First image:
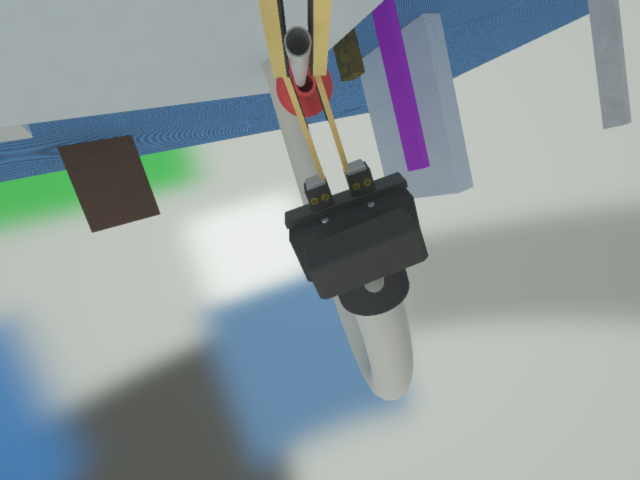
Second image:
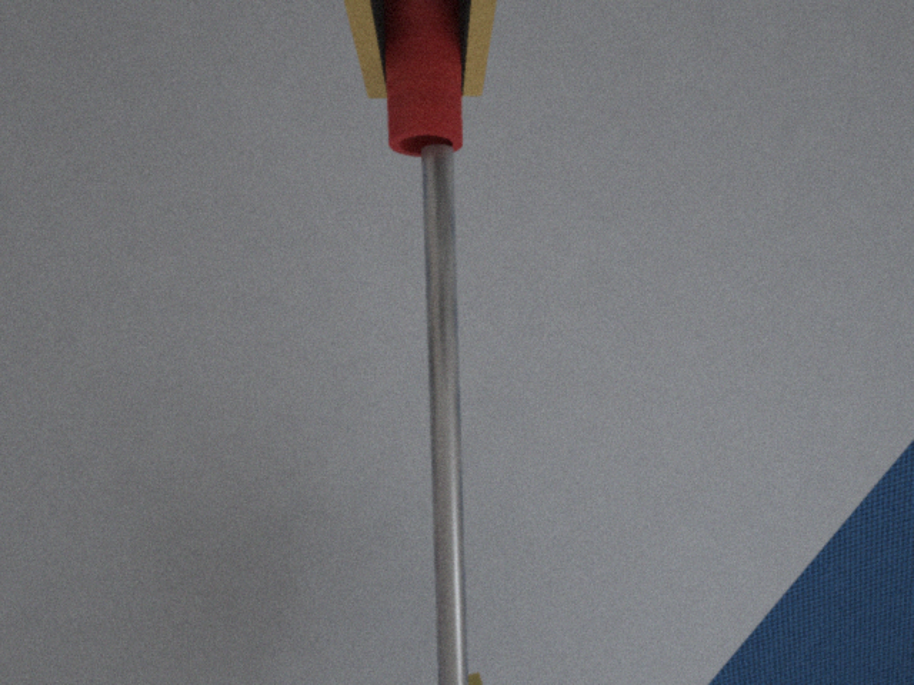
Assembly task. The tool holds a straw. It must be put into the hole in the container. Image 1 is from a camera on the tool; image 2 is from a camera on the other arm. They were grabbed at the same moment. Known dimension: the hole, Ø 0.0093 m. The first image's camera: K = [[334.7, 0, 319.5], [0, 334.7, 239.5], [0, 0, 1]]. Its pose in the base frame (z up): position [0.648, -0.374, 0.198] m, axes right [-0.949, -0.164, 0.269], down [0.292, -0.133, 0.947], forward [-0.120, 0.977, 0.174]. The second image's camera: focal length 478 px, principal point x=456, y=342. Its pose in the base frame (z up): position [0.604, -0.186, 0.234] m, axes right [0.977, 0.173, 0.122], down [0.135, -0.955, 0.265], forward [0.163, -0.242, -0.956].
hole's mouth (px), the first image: x=305, y=83
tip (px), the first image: x=300, y=80
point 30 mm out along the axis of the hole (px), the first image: x=305, y=80
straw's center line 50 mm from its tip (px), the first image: x=299, y=73
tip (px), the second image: x=437, y=150
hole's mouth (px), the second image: x=425, y=145
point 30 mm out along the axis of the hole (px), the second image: x=431, y=318
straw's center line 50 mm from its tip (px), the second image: x=445, y=427
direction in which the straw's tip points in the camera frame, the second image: [-0.03, -1.00, -0.06]
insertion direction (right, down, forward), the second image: [-0.03, -1.00, -0.06]
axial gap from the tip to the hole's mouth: 0.2 mm
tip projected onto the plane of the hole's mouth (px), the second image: x=437, y=149
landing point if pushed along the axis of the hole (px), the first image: x=300, y=80

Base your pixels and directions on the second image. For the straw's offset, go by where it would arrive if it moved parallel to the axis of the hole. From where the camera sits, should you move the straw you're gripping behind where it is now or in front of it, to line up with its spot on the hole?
In front

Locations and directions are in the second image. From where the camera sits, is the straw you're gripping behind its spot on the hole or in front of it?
Behind

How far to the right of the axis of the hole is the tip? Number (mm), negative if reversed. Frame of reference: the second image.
2.0

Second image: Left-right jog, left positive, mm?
2.0 mm

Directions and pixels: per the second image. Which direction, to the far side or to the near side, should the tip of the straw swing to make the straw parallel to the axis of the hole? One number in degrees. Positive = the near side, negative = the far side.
0

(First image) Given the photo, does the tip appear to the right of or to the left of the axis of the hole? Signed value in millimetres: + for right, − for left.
-2.6

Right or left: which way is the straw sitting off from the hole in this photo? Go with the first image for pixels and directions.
left
